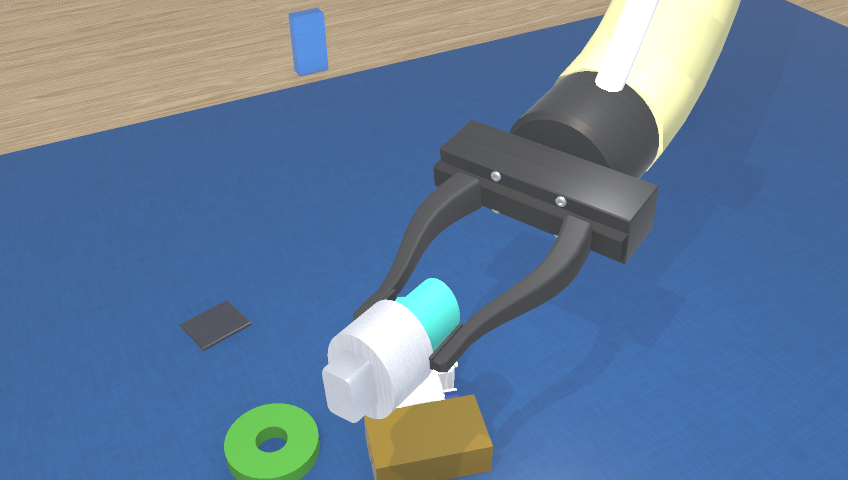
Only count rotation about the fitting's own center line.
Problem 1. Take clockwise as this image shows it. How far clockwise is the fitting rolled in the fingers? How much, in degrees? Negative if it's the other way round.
-6

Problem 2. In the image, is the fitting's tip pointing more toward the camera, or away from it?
Toward

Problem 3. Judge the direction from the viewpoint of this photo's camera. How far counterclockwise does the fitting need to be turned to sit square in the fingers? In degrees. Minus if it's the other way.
-6

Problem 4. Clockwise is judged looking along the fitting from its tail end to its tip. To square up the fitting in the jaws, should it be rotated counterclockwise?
Yes
